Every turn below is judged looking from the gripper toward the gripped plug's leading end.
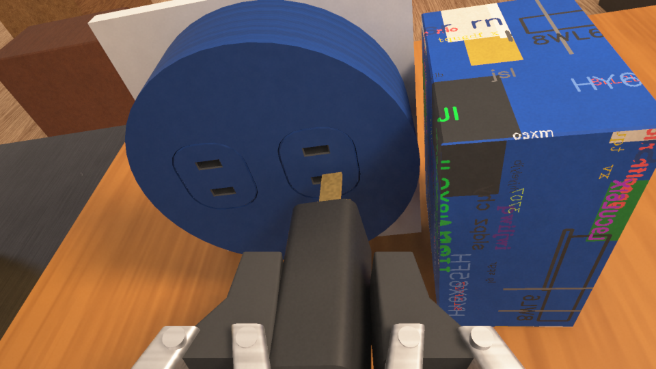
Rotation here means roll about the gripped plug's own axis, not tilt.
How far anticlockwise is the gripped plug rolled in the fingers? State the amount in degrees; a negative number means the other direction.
15
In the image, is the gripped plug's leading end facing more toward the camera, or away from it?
away
